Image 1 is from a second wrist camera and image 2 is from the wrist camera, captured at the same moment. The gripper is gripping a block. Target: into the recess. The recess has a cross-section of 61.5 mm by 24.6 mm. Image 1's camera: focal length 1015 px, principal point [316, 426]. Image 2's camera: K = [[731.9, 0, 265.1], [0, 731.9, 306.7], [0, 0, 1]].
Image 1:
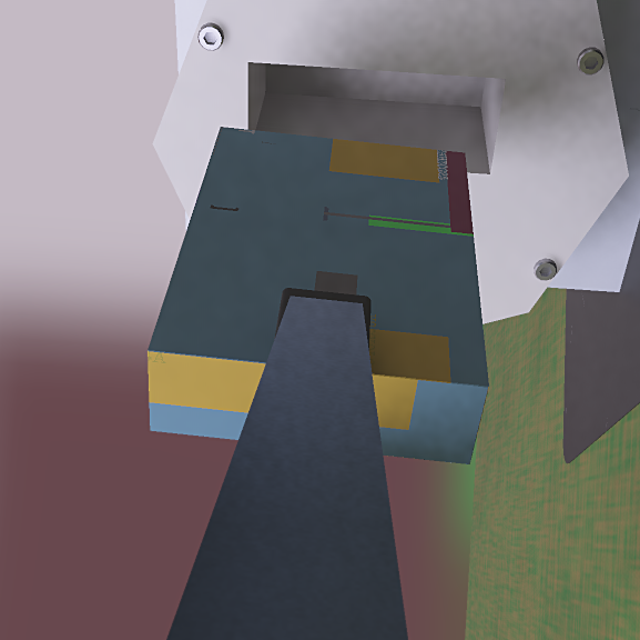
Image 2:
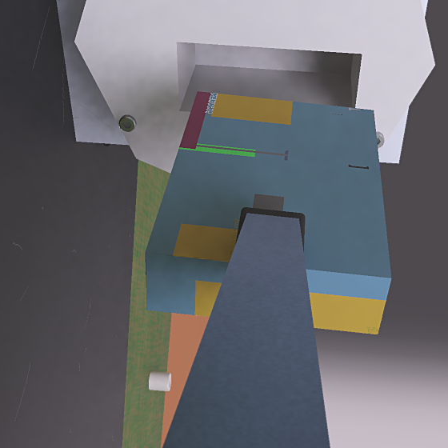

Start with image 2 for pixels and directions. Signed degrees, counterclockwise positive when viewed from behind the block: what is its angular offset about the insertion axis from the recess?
-2
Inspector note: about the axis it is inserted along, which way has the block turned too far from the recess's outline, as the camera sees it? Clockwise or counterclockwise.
clockwise
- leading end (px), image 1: [339, 174]
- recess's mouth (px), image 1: [372, 119]
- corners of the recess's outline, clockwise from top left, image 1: [247, 62], [505, 78], [490, 174], [248, 158]
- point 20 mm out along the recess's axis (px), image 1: [370, 156]
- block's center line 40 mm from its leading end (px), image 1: [329, 269]
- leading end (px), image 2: [282, 125]
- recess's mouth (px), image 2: [267, 83]
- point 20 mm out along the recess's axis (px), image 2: [263, 109]
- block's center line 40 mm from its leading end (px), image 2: [275, 194]
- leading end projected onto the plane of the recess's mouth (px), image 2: [287, 84]
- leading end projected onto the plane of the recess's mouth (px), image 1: [345, 117]
